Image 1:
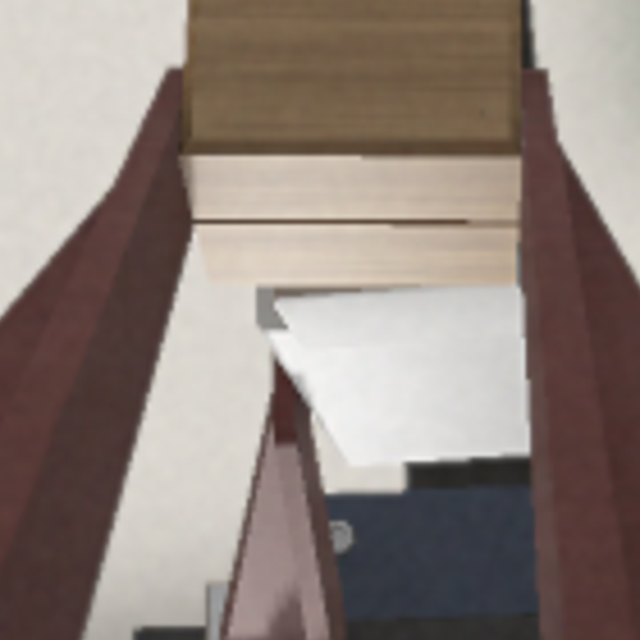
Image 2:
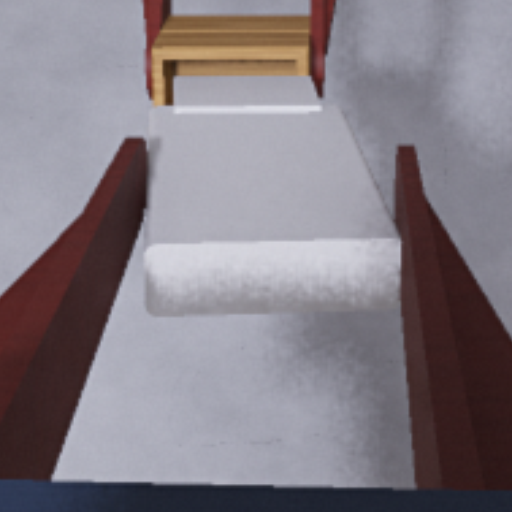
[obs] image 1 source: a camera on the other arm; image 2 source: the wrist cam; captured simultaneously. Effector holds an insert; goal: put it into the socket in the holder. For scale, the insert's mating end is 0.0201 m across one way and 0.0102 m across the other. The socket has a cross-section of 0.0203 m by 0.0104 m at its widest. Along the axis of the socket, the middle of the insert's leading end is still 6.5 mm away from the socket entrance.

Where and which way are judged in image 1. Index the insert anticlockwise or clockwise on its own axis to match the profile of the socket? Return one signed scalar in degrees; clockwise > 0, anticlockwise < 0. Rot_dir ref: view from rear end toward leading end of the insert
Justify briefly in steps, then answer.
Across its leading end, its midline runs from [276, 241] to [508, 222]
Matched to the socket, that would run from [276, 237] to [508, 226]
So it's rolled about 2° clockwise
Final answer: -2

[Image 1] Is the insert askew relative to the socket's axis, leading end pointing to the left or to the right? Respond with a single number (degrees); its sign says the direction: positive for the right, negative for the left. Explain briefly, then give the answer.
Leading end at [392, 232]
50 mm back along its center line: [470, 394]
If it were straight, that would be at [404, 429]
The difference has a component of 69.2 px to the right
At about 10.09 px/mm, that's 69.2 / 10.09 = 6.9 mm
Its rear end leans asin(6.9 / 50) = 8° that way, so its leading end points to the left
Final answer: -8

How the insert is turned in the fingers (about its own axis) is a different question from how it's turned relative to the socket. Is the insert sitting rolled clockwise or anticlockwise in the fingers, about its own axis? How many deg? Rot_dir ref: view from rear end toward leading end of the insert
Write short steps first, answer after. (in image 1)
Across its leading end, its midline runs from [276, 241] to [508, 222]
Square in the fingers, that would run from [276, 240] to [508, 223]
So it's rolled about 0°
Final answer: 0 degrees

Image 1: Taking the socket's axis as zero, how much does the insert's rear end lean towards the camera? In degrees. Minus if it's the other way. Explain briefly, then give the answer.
Leading end at [392, 232]
50 mm back along its center line: [470, 394]
If it were straight, that would be at [404, 429]
The difference has a component of 28.1 px further from the camera
At about 9.62 px/mm, that's 28.1 / 9.62 = 2.9 mm
Its rear end leans asin(2.9 / 50) = 3° that way, so its leading end points nearer to the camera
Final answer: -3
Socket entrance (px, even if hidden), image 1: [364, 205]
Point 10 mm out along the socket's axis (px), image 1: [368, 253]
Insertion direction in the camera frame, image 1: [0.02, -0.44, -0.90]
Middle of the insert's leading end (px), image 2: [241, 107]
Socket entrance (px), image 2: [230, 92]
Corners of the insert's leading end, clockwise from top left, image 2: [176, 76], [306, 75], [304, 137], [176, 138]
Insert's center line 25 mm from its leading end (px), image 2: [254, 169]
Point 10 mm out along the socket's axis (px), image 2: [225, 110]
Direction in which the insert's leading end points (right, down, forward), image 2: [-0.15, -0.36, 0.92]
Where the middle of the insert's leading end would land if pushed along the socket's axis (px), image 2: [244, 95]
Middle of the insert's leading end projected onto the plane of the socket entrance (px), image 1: [390, 199]

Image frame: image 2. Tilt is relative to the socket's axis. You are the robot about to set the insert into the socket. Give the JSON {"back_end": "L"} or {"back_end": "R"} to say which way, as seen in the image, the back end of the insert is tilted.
{"back_end": "R"}

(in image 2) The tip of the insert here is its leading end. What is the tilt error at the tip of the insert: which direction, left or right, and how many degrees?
Left, 8°

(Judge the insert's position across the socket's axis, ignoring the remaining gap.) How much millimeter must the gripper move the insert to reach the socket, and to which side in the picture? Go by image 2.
2.1 mm to the left
